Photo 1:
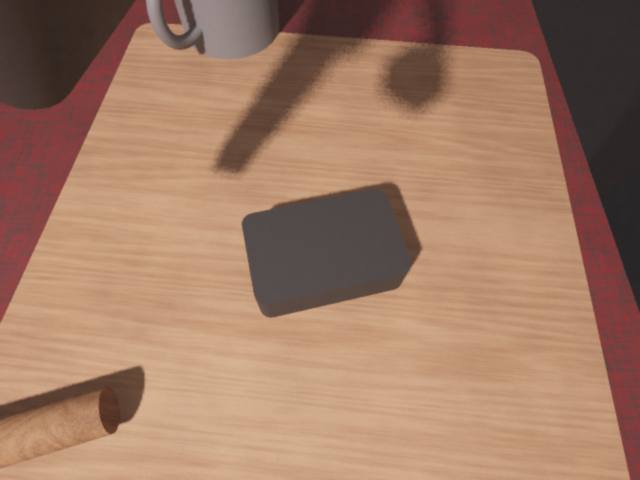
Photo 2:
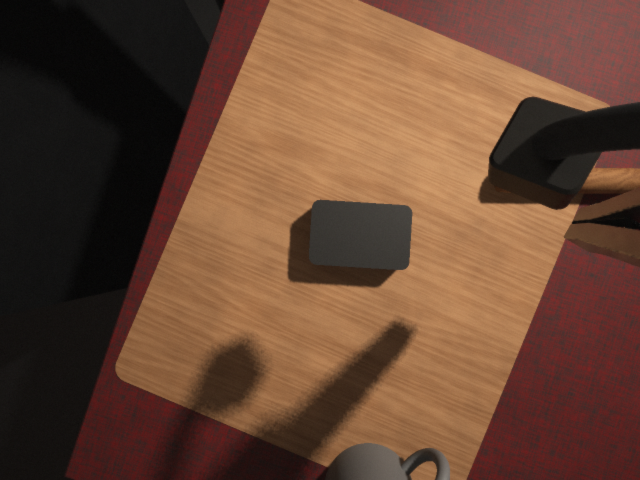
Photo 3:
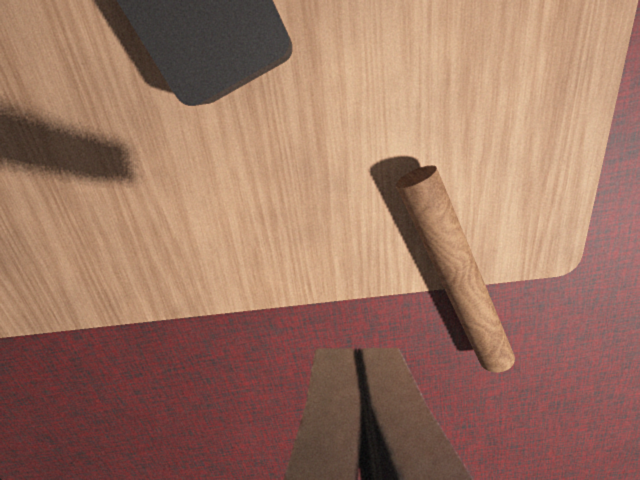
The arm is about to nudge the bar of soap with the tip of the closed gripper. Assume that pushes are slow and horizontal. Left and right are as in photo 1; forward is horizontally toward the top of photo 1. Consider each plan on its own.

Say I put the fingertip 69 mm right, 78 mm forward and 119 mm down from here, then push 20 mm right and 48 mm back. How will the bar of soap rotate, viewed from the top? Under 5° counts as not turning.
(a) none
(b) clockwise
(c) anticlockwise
c

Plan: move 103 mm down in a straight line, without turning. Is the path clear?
Yes

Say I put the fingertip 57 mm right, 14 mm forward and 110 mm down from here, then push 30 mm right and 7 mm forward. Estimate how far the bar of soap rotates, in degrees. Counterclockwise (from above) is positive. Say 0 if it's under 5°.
0

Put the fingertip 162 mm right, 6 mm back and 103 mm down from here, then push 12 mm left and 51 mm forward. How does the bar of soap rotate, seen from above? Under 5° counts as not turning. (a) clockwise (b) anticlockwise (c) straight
b

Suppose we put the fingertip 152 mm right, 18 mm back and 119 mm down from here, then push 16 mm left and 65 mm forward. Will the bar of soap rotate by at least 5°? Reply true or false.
true

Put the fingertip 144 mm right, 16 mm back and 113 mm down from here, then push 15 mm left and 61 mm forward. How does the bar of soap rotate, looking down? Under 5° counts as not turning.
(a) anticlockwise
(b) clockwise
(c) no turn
a
